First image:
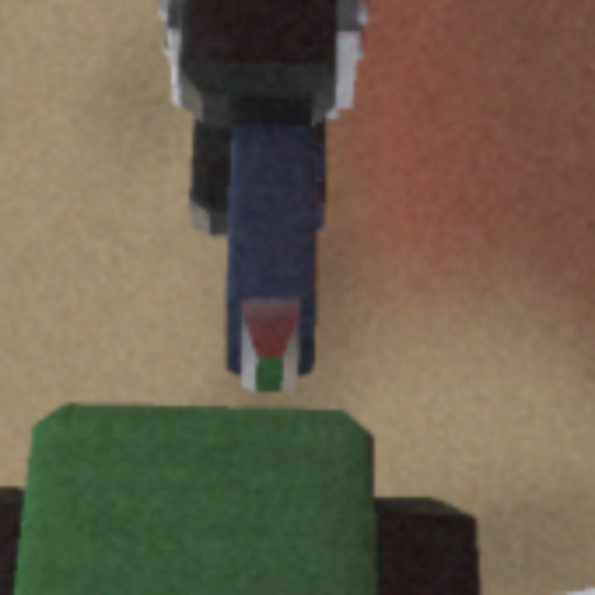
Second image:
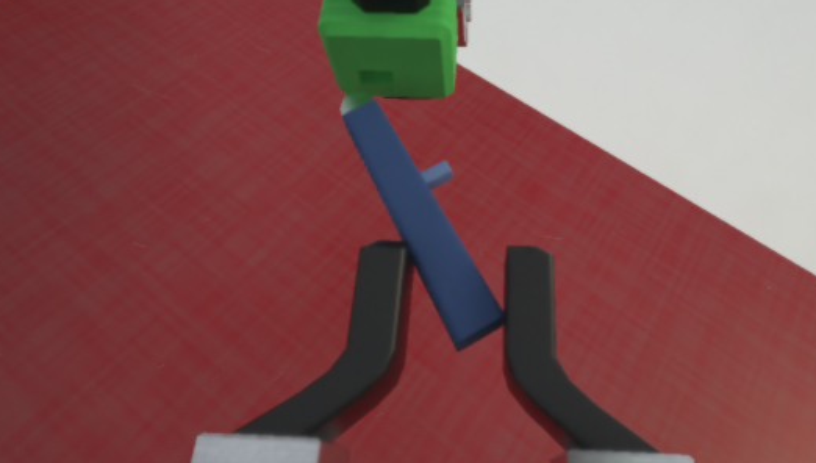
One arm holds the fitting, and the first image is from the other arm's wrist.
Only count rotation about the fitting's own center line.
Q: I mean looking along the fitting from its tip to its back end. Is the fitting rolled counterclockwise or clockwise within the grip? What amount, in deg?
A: 0.0°

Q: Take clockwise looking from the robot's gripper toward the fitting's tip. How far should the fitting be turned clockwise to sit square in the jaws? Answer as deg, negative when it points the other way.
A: 0.0
